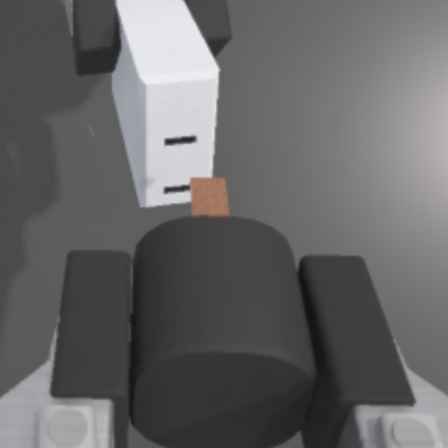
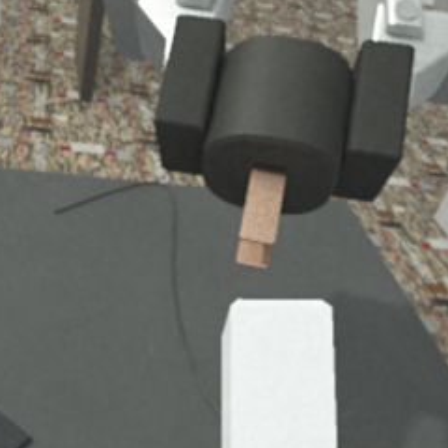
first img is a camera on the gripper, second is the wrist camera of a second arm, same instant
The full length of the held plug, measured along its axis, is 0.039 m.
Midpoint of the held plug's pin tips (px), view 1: (204, 202)
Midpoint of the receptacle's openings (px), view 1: (179, 165)
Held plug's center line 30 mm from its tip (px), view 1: (215, 351)
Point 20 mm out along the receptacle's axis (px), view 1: (203, 235)
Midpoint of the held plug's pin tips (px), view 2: (253, 254)
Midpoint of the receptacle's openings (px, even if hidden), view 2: (264, 321)
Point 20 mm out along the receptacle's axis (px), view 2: (263, 219)
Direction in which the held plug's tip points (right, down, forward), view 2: [-0.20, 0.93, -0.30]
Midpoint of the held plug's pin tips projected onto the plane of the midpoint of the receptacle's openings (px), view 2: (254, 320)
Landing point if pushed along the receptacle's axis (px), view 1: (188, 160)
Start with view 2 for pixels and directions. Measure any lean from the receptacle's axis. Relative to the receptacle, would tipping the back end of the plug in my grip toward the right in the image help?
No
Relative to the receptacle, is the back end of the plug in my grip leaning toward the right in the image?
Yes
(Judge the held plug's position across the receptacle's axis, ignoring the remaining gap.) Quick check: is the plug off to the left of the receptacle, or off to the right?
It's off to the left.
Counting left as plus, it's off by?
1.8 mm
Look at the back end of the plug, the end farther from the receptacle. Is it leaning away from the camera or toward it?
Away
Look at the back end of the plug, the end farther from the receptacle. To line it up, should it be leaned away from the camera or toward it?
Toward it
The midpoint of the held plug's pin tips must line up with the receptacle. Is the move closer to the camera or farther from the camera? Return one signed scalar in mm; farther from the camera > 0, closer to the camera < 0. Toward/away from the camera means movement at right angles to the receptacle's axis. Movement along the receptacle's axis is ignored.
1.2
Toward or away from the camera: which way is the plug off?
Toward the camera
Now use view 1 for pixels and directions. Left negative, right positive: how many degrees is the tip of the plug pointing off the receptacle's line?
12°
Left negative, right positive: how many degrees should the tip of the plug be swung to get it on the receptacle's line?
-12°
